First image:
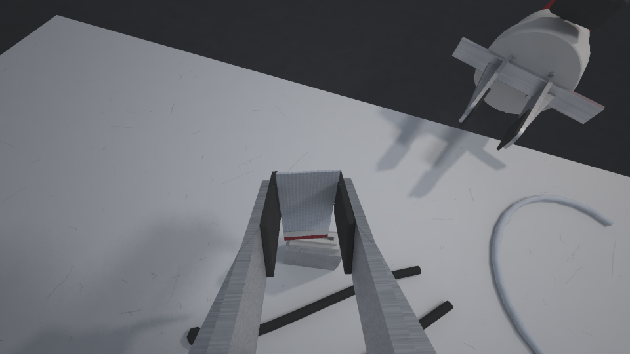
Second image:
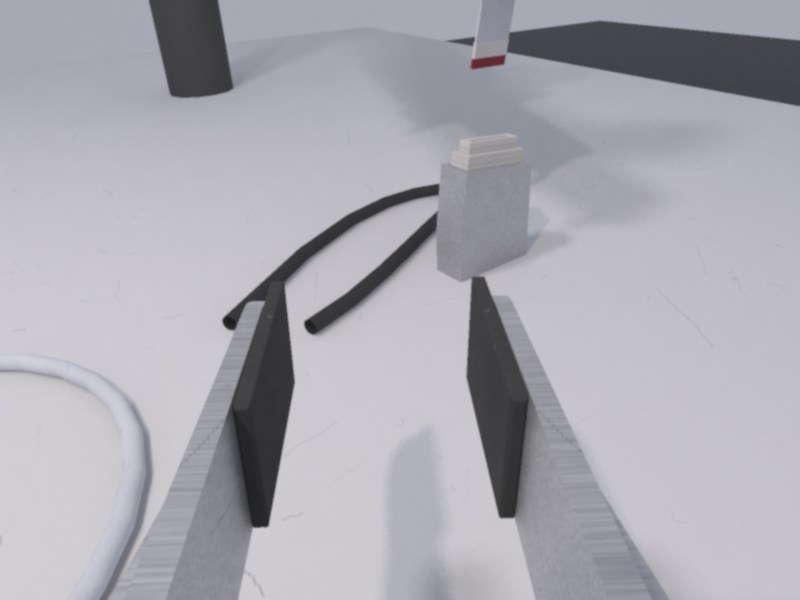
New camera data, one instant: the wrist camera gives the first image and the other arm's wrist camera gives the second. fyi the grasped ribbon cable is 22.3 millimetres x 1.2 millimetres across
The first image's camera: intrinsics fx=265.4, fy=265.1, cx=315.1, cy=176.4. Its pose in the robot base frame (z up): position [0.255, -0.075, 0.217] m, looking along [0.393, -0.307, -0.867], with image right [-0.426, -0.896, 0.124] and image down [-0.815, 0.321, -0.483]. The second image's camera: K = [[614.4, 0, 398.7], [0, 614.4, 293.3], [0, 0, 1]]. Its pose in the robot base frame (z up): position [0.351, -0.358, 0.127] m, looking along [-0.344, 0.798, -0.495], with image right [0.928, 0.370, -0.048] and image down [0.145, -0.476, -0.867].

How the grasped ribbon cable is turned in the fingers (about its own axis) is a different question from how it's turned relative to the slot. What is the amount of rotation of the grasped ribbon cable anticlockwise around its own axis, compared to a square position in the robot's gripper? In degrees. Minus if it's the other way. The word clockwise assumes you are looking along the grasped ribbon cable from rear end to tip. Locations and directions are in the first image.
3
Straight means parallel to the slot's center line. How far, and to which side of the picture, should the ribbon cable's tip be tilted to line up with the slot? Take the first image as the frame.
2° to the right
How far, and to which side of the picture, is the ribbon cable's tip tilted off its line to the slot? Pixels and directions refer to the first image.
2° to the left
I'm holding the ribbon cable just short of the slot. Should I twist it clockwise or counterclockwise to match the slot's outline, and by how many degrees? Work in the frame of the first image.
Clockwise, 11 degrees.
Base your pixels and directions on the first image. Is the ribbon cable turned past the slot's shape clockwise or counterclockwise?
counterclockwise
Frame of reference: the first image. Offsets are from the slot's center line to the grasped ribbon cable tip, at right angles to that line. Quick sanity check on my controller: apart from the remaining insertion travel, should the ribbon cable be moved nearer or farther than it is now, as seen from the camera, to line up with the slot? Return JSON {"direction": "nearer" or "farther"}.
{"direction": "farther"}
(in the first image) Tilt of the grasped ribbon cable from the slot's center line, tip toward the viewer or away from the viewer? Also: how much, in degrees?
toward, 6 degrees
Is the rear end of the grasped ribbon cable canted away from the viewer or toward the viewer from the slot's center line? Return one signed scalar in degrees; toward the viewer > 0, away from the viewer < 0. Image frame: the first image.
-6
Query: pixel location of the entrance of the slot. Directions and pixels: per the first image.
(315, 236)
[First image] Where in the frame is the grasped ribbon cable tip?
(306, 237)
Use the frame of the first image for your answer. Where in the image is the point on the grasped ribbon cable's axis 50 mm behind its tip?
(307, 183)
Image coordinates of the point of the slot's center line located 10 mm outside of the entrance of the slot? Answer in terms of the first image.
(315, 231)
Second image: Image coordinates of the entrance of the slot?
(489, 137)
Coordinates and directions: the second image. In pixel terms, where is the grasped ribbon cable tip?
(487, 66)
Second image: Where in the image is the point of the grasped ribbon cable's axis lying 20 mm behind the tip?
(496, 13)
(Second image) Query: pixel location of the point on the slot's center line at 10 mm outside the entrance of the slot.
(492, 112)
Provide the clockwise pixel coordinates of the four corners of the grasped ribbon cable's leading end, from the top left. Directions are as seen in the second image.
(470, 68), (502, 64), (504, 64), (472, 69)
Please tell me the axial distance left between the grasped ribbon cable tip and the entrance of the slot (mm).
26 mm
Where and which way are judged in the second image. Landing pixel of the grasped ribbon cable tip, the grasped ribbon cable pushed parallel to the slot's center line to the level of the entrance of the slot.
(481, 132)
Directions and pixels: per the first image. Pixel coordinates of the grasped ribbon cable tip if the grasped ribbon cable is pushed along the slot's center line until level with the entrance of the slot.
(306, 250)
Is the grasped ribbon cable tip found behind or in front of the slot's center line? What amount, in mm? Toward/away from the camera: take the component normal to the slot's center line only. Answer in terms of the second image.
behind, 9 mm
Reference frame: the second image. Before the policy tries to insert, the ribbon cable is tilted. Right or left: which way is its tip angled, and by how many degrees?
Left, 4 degrees
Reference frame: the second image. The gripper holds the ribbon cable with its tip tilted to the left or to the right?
The tip is tilted to the left.
